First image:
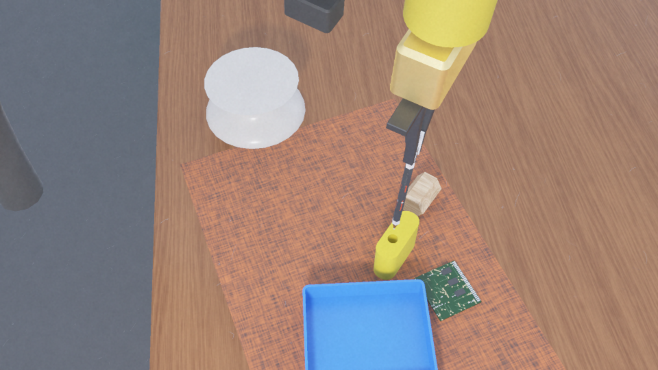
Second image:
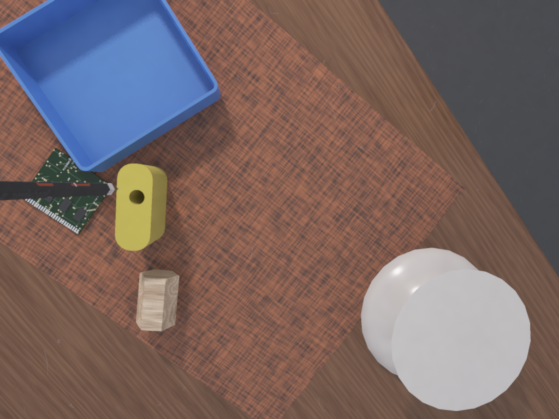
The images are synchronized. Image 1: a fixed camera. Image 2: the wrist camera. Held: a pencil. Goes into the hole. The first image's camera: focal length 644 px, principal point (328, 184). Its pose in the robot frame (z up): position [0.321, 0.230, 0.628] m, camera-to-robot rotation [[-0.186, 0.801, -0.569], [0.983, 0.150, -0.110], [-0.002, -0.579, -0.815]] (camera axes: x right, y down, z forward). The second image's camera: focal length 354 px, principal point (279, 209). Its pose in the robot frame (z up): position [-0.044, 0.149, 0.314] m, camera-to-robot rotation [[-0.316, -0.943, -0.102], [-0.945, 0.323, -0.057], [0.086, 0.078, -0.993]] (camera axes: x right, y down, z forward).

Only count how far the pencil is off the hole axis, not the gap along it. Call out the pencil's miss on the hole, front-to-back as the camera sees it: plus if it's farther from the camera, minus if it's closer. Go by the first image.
-7.1 mm

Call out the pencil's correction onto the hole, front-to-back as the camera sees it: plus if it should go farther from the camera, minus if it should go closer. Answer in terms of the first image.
+7.1 mm

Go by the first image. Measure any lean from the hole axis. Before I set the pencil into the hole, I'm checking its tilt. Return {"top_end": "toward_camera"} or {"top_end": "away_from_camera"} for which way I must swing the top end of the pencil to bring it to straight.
{"top_end": "away_from_camera"}

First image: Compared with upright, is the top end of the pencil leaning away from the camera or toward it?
toward

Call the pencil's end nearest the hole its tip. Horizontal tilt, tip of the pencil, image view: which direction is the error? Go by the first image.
Left

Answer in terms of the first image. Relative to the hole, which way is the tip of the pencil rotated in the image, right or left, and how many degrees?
Left, 3 degrees

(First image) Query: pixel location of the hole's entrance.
(392, 238)

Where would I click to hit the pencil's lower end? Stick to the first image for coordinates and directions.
(393, 229)

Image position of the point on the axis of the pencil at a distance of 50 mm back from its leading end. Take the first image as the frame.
(400, 202)

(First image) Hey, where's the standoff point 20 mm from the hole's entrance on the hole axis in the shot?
(394, 228)

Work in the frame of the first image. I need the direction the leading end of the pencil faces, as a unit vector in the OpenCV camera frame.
[-0.04, 0.55, 0.84]

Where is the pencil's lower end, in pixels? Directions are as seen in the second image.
(118, 188)

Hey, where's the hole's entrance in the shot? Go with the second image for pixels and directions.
(136, 197)

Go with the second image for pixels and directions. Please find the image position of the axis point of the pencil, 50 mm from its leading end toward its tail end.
(76, 189)

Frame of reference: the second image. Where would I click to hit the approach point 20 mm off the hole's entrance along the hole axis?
(127, 198)

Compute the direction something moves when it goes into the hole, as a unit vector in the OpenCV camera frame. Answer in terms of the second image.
[-0.09, -0.08, 0.99]

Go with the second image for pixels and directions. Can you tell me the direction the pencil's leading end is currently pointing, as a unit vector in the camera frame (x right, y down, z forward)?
[-0.03, -0.06, 1.00]

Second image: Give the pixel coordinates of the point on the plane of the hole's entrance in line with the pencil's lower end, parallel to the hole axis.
(133, 187)

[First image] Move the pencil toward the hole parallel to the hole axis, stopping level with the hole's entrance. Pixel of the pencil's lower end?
(391, 244)

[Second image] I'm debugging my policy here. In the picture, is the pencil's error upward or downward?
Upward

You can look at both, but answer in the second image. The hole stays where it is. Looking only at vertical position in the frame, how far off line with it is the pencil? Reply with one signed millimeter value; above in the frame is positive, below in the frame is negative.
+7.0 mm
